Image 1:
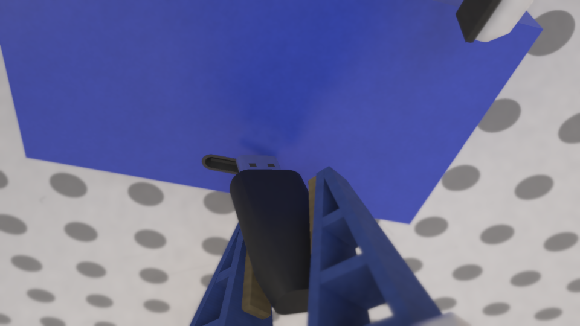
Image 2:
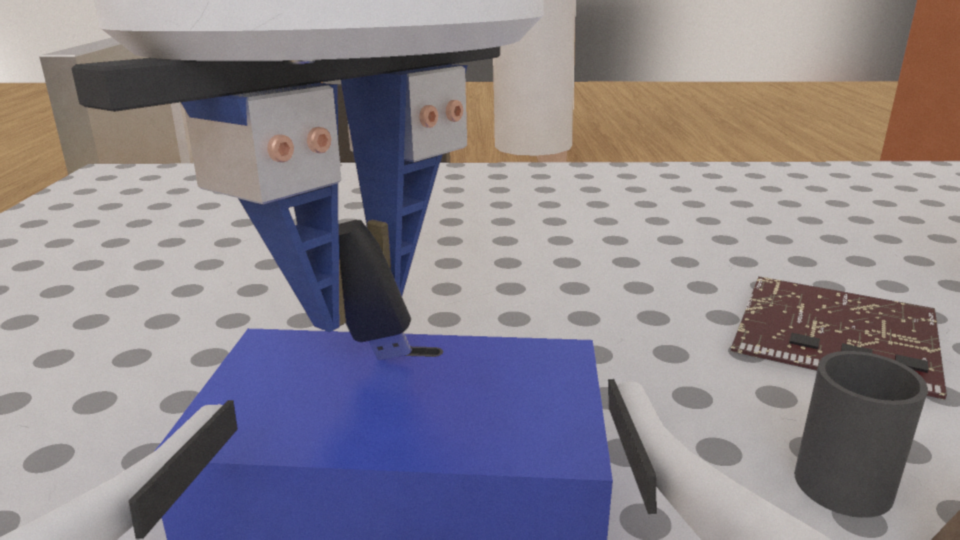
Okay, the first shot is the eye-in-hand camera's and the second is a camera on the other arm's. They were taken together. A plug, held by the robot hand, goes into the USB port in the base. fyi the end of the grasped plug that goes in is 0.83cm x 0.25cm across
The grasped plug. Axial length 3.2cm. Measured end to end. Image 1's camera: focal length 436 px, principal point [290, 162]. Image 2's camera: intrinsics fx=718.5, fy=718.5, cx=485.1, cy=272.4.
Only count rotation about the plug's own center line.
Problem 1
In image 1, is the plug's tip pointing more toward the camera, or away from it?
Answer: away
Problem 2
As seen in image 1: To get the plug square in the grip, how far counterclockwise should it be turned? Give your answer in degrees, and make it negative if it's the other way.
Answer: -30
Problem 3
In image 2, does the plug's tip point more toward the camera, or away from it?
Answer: away
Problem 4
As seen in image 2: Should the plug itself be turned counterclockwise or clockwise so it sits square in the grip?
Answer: clockwise
